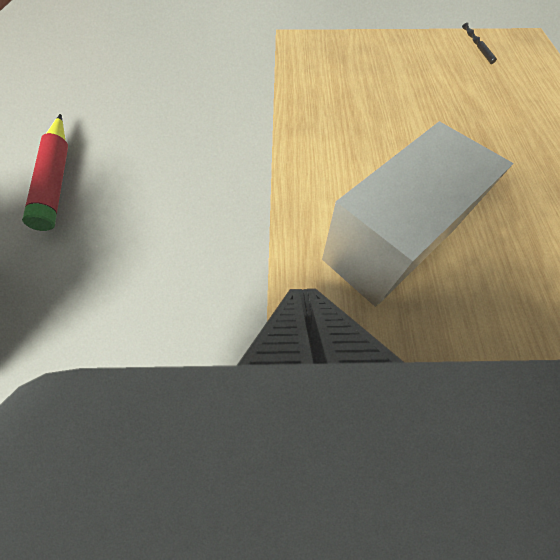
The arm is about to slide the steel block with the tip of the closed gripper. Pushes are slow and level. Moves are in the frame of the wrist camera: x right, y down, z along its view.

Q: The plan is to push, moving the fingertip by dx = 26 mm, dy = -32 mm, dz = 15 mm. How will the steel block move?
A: It slides, and turns clockwise by about 10° (seen from above).

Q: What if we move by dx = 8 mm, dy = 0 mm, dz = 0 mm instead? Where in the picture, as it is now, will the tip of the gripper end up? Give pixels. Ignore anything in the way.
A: [319, 303]

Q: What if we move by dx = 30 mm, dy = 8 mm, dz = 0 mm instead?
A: [367, 321]

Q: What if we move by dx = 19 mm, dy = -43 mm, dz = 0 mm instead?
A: [344, 210]

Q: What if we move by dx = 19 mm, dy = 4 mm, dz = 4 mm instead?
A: [342, 311]

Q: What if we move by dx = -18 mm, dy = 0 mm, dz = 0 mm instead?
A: [263, 303]
